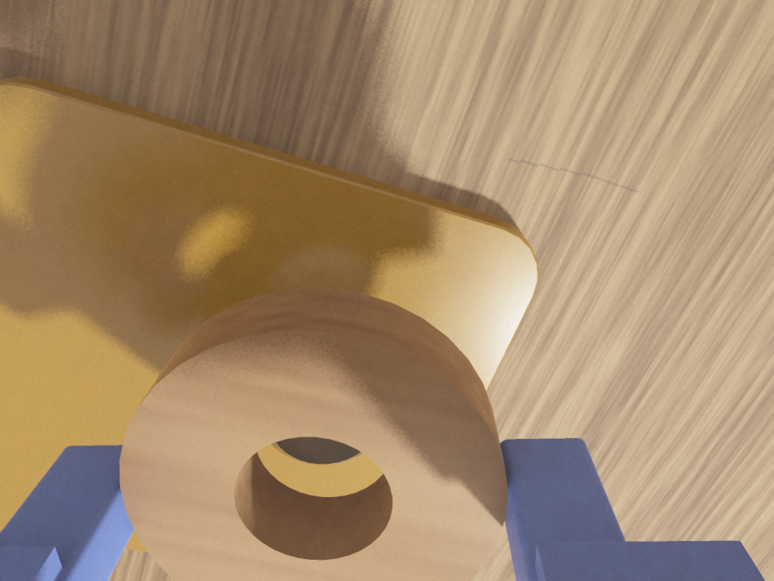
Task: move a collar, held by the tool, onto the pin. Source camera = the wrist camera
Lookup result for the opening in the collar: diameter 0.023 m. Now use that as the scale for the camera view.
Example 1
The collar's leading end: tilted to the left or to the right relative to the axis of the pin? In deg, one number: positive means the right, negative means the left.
7
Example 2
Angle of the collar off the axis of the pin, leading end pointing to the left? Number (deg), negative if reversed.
-7
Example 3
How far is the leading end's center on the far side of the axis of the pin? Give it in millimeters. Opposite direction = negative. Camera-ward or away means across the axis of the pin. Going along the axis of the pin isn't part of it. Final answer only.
0.0
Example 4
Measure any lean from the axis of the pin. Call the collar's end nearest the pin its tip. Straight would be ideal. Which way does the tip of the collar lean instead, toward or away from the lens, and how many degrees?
Away from the lens, 3°
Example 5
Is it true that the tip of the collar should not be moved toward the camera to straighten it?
No
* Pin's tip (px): [324, 422]
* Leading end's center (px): [324, 442]
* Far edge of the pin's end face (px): [324, 464]
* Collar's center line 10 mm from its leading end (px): [316, 484]
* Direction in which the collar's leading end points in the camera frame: [0.03, -0.41, 0.91]
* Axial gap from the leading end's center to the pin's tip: 5.0 mm
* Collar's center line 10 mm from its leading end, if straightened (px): [324, 487]
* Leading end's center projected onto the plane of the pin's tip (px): [324, 423]
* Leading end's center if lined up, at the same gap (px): [324, 442]
